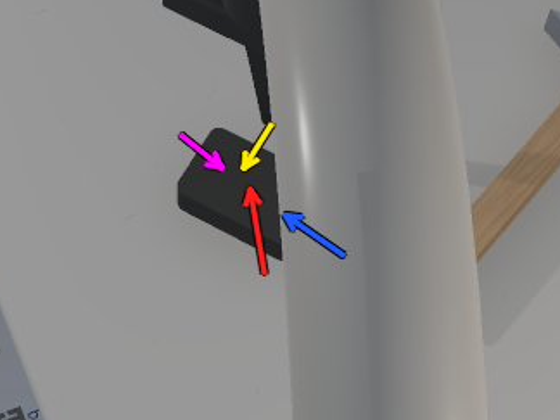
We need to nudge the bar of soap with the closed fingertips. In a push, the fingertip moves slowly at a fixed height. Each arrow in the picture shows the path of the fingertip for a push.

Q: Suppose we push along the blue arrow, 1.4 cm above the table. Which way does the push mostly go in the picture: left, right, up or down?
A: left

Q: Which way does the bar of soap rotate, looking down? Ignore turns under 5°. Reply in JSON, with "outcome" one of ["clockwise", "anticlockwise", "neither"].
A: {"outcome": "neither"}
